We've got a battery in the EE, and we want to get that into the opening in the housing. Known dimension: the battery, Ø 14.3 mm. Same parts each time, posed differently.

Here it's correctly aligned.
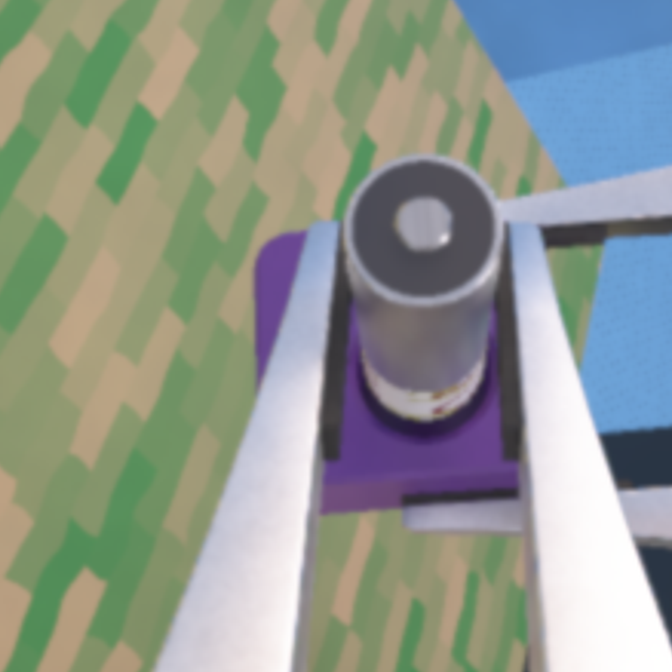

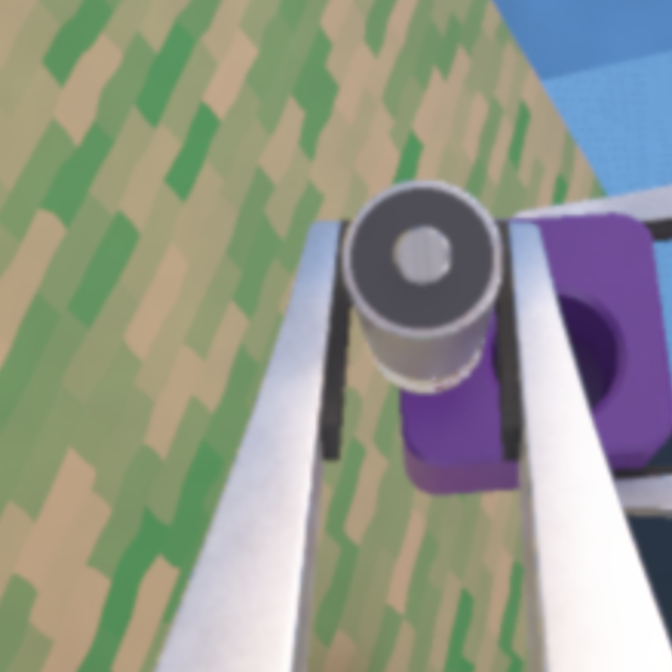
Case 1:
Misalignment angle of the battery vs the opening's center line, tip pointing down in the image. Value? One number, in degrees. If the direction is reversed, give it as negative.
-7
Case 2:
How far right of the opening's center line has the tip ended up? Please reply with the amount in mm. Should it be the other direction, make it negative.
-17.0

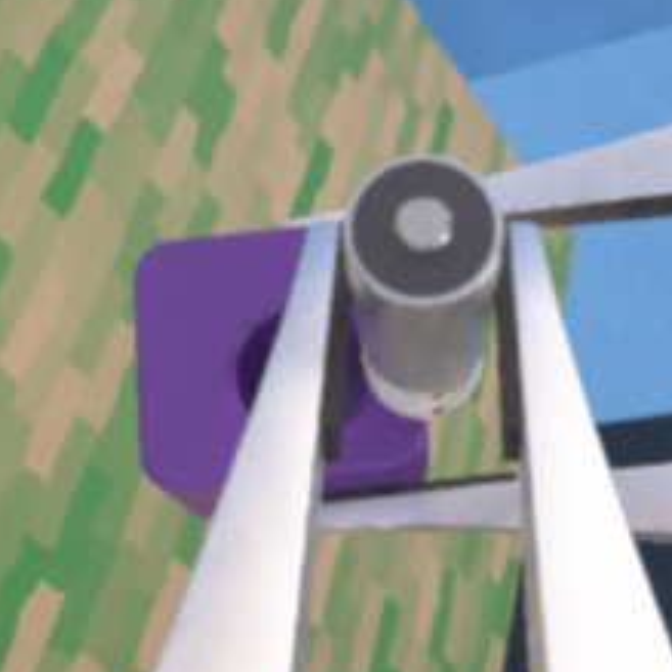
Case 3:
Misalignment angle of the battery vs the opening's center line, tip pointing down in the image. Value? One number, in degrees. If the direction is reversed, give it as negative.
0
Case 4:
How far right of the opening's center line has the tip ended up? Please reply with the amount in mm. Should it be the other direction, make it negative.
15.4

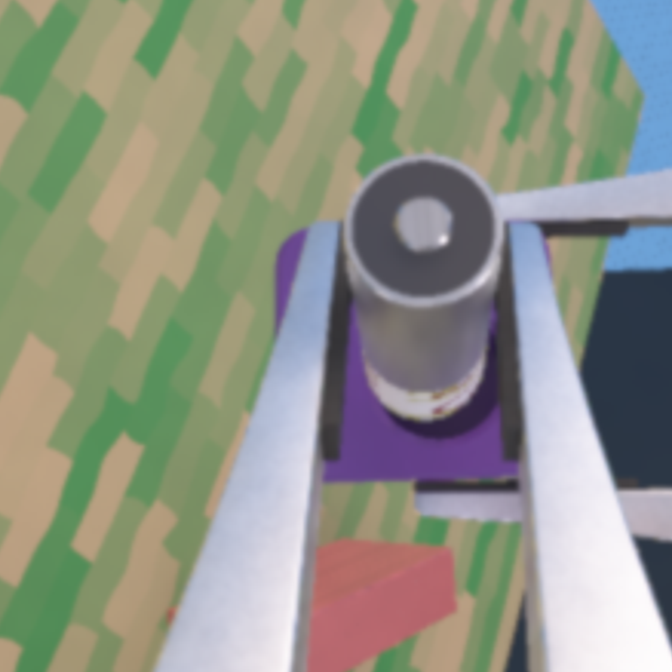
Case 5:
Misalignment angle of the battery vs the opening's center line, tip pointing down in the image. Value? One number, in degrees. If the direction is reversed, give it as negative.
9
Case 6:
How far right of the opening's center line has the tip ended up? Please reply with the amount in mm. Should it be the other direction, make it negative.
-1.7

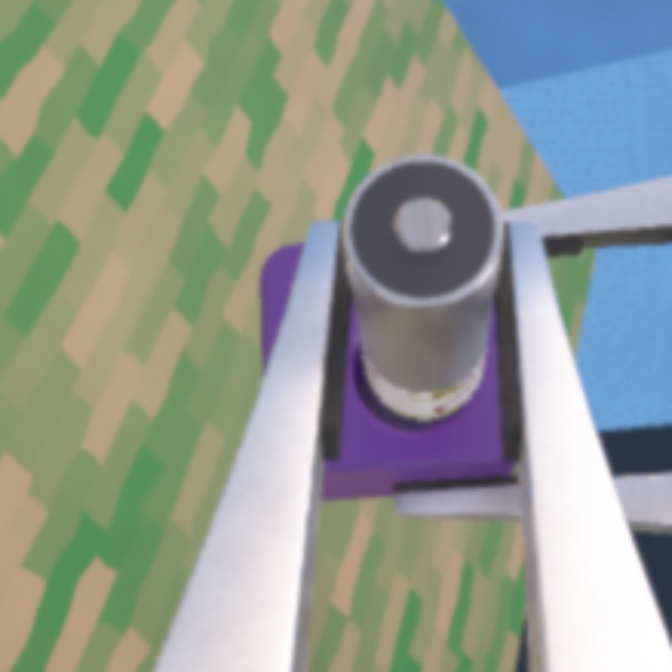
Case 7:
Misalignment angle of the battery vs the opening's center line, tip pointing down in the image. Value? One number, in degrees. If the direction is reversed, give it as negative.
0
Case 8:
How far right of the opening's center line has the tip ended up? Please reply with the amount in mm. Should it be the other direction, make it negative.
1.5
